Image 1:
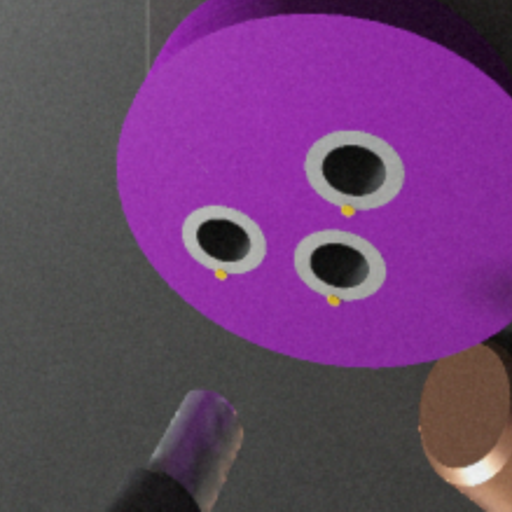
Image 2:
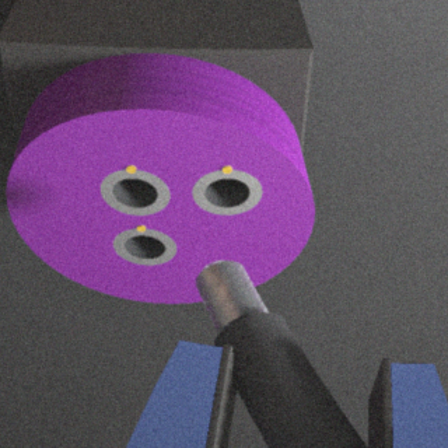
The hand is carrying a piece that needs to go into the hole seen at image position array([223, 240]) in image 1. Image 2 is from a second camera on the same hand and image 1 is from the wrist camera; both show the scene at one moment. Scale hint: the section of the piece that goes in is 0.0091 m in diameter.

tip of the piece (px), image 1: (218, 409)
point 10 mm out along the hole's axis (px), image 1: (212, 287)
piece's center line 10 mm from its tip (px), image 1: (182, 479)
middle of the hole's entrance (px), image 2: (227, 193)
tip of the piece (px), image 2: (216, 271)
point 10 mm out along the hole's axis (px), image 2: (231, 229)
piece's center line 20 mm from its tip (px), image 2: (265, 362)
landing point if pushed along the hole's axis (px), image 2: (208, 175)
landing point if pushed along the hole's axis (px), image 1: (242, 270)
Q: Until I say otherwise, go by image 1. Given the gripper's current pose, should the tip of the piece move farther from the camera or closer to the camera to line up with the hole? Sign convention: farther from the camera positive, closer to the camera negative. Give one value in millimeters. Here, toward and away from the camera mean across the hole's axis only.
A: -5.5
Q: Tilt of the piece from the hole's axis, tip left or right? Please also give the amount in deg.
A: 17° right
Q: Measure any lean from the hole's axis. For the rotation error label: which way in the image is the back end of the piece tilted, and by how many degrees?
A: Left, 17°
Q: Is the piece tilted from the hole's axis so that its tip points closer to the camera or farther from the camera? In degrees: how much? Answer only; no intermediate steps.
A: 2° closer
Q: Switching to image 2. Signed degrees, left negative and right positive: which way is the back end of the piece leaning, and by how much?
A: +17°
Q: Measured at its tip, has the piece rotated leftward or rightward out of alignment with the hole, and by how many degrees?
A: Leftward, 17°
